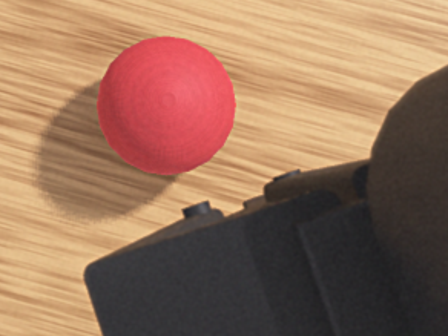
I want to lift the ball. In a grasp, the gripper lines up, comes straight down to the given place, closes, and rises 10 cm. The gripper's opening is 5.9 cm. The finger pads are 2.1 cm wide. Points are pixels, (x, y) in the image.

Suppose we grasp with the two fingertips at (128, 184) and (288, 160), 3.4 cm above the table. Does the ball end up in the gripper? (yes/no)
no
